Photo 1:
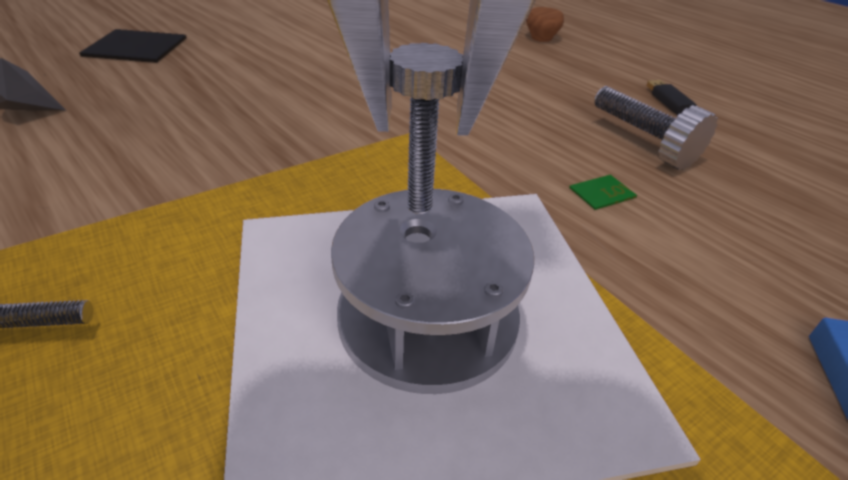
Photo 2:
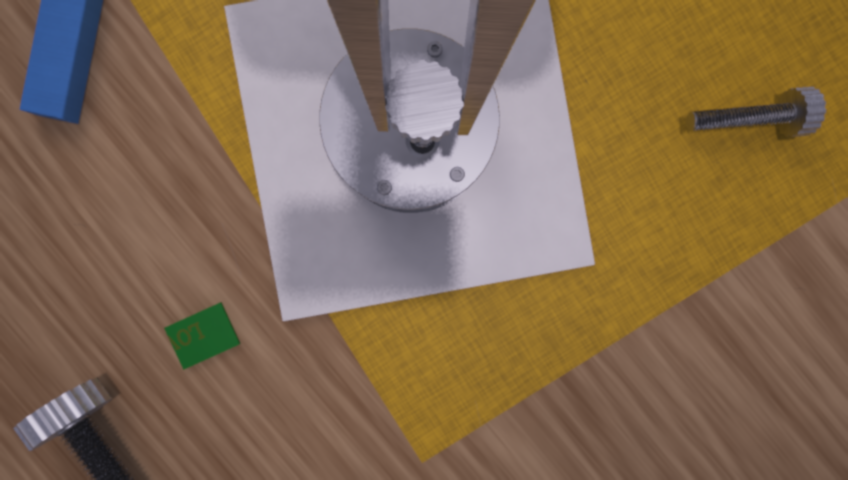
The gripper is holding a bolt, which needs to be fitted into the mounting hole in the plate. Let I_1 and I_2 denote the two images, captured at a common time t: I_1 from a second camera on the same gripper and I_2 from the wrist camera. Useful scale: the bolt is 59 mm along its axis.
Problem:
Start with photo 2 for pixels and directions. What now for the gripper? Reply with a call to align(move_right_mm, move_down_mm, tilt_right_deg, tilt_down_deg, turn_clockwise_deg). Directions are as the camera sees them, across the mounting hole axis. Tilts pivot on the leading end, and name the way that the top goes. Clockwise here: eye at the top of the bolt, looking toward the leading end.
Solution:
align(0.1, -0.1, 0, 0, 0)
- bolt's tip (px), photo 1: (419, 207)
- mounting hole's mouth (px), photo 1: (418, 230)
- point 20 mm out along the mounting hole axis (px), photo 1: (420, 189)
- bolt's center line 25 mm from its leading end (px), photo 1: (422, 150)
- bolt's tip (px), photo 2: (422, 135)
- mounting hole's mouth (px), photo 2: (422, 140)
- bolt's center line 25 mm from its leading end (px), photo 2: (423, 123)
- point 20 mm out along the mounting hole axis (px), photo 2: (423, 131)
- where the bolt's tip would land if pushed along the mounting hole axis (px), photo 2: (422, 140)
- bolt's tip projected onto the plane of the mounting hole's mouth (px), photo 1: (418, 230)
